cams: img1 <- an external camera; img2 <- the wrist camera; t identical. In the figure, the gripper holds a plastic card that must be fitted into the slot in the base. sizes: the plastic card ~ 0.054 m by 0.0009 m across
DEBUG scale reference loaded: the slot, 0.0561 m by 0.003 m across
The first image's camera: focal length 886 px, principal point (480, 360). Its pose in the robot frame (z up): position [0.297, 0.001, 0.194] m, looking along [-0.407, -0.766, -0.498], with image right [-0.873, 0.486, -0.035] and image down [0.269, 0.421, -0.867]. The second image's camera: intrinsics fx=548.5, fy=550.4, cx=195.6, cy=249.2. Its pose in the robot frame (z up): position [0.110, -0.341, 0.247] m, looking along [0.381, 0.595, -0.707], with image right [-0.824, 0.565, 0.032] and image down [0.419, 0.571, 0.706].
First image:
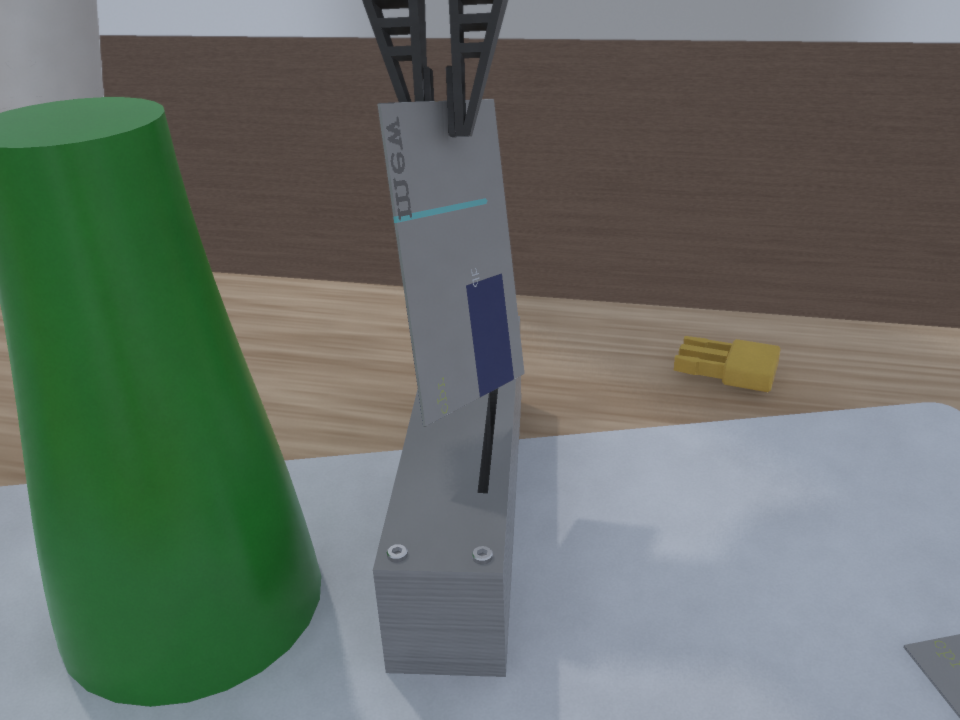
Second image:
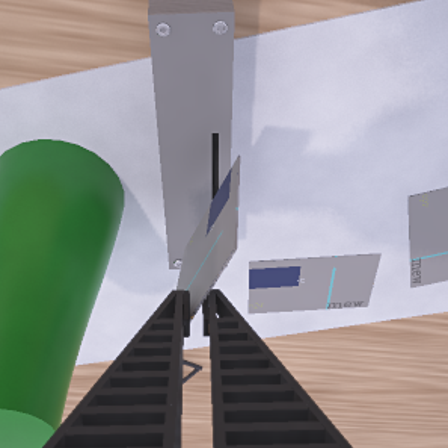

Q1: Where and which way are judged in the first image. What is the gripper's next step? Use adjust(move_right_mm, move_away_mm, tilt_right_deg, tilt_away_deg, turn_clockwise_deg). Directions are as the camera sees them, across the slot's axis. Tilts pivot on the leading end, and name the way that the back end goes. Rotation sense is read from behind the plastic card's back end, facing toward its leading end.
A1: adjust(2.8, 0.9, 5, -17, -28)

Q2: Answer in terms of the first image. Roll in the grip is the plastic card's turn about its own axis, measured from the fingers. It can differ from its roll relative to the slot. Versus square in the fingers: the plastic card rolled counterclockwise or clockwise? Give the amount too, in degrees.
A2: clockwise, 29 deg
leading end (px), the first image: (477, 398)
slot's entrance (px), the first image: (488, 435)
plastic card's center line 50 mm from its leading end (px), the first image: (456, 230)
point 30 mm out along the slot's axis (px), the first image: (485, 350)
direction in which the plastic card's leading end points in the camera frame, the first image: [0.12, 0.97, 0.23]
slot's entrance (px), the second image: (215, 182)
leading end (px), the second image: (211, 204)
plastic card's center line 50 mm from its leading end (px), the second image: (203, 257)
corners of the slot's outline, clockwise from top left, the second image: (212, 133), (218, 132), (218, 225), (212, 226)
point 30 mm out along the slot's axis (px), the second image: (219, 225)
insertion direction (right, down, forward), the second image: [-0.03, -0.71, 0.71]
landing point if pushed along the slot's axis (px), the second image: (209, 185)
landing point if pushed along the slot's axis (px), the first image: (479, 437)

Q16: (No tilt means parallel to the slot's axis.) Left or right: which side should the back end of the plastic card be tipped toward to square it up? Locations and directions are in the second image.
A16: Right

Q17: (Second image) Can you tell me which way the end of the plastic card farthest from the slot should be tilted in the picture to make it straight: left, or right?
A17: Right
